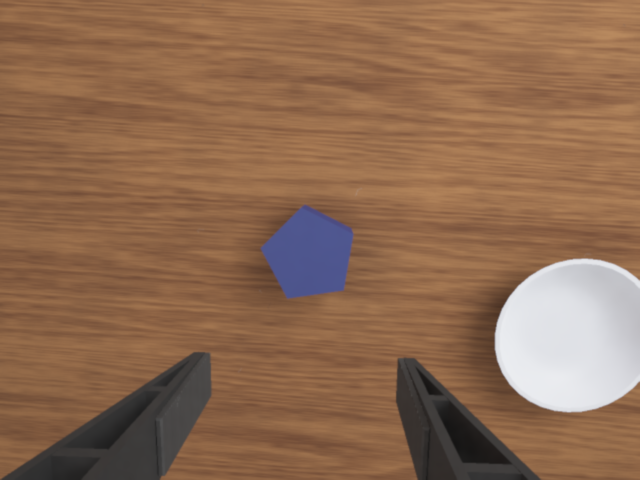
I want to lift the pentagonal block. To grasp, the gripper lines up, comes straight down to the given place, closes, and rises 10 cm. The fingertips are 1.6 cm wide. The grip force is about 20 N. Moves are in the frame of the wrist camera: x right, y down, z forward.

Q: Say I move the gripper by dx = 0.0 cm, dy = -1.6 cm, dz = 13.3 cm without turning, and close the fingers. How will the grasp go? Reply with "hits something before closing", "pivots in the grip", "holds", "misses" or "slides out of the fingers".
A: holds

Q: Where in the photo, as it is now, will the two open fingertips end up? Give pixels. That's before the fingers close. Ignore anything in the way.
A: (263, 285) and (358, 288)

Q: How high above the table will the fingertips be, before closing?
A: 1.7 cm

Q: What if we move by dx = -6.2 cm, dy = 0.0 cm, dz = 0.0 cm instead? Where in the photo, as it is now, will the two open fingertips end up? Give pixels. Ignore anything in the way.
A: (39, 373) and (221, 379)

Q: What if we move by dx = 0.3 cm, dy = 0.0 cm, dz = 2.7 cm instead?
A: (234, 352) and (390, 357)

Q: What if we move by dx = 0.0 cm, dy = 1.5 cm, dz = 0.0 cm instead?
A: (211, 416) and (396, 423)

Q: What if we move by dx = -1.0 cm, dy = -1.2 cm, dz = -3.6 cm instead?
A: (135, 374) and (383, 381)
